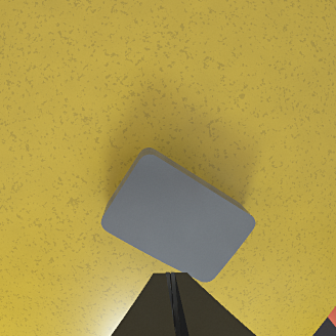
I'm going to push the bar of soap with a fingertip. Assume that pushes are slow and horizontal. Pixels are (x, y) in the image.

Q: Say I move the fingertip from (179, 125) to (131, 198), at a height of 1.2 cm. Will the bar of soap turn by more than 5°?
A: Yes
